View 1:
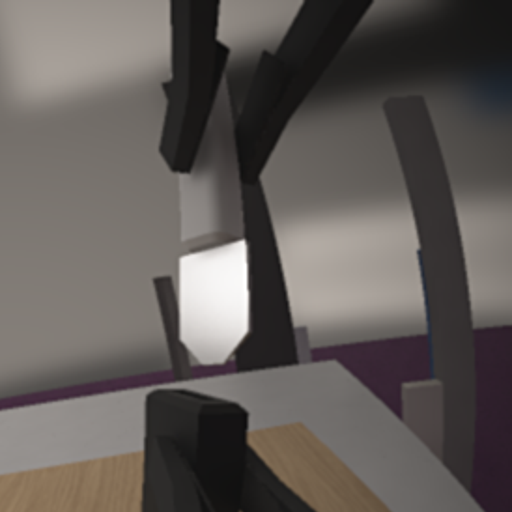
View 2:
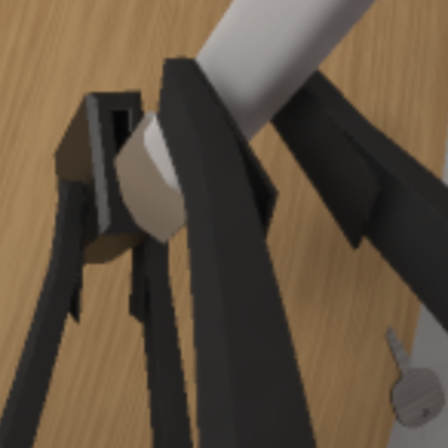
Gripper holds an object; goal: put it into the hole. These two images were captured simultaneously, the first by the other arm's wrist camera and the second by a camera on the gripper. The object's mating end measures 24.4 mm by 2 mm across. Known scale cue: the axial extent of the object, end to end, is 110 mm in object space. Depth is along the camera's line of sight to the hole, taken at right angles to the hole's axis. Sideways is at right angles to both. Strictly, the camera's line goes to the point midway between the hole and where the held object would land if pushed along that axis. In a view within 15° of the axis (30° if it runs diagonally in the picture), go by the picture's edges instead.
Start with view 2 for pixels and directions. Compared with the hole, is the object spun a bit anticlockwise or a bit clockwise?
anticlockwise
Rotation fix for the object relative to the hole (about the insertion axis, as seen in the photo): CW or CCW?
CW
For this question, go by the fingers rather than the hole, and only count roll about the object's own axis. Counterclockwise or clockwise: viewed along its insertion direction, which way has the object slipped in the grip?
It has slipped counterclockwise in the grip.
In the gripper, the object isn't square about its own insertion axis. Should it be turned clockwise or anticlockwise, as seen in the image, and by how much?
clockwise, 23°
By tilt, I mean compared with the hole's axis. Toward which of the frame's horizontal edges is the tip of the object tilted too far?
Toward the bottom edge
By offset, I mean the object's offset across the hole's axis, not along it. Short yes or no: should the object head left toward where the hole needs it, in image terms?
No
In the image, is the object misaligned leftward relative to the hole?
Yes
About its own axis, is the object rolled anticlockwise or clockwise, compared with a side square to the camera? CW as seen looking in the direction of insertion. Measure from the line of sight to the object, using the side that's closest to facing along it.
clockwise
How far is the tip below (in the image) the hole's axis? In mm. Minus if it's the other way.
17.5
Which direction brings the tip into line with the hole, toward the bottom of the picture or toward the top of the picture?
up
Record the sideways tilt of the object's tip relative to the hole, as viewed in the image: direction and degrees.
Left, 5°
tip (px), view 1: (213, 364)
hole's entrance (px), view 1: (194, 395)
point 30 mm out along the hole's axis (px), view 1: (194, 298)
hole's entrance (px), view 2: (126, 156)
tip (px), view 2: (131, 211)
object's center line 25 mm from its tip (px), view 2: (165, 172)
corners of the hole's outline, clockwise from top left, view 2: (112, 110), (128, 109), (139, 204), (122, 205)
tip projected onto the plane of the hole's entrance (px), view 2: (122, 219)
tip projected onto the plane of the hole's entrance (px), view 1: (212, 402)
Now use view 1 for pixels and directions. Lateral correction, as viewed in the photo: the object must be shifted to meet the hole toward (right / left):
Left
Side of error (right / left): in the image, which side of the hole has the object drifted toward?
Right
